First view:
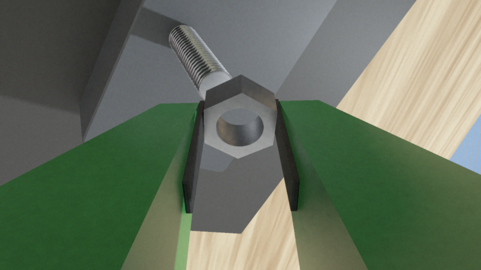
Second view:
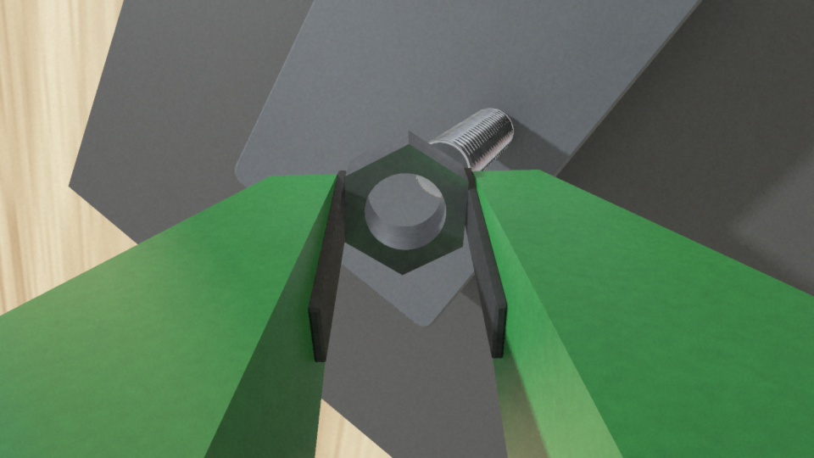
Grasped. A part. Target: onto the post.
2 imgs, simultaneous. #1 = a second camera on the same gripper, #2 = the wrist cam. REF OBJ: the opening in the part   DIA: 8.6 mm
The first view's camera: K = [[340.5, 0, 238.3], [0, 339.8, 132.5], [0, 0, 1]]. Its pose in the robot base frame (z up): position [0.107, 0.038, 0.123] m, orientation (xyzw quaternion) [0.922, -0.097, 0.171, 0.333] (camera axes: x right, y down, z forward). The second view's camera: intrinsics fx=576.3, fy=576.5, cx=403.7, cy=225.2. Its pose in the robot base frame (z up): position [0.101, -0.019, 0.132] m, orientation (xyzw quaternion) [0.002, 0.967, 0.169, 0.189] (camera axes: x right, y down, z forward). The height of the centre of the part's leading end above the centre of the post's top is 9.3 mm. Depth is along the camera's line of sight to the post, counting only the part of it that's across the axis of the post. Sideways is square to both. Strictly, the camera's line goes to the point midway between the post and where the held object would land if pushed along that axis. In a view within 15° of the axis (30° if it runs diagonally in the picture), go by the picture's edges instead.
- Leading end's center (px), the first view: (239, 107)
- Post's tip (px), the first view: (216, 87)
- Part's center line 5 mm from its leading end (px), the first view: (239, 122)
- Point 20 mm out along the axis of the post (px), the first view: (255, 143)
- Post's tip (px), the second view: (441, 170)
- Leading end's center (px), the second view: (405, 192)
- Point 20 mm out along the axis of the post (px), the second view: (379, 219)
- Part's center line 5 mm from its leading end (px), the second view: (405, 206)
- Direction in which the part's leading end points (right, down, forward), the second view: [-0.01, -0.37, 0.93]
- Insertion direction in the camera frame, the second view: [0.37, -0.33, 0.87]
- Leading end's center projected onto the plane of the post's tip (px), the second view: (431, 172)
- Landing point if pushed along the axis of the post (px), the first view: (222, 84)
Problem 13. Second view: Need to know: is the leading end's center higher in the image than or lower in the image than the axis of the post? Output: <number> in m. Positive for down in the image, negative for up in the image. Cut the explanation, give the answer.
0.000
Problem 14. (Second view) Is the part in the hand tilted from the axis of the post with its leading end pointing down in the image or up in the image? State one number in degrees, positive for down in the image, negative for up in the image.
-1
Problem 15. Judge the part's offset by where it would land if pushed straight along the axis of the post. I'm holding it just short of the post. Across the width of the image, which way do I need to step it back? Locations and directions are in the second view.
To the right.
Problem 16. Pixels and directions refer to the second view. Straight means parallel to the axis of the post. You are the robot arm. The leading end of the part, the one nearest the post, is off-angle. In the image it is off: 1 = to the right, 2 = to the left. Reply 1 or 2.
2
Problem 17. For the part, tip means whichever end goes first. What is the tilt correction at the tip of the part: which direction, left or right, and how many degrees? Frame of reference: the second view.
Right, 22°
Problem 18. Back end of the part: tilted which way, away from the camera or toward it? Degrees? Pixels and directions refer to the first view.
Toward the camera, 12°
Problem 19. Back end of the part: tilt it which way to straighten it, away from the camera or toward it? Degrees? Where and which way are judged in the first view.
Away from the camera, 12°
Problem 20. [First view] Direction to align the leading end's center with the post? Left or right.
Left
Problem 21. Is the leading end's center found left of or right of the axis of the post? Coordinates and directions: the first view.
Right
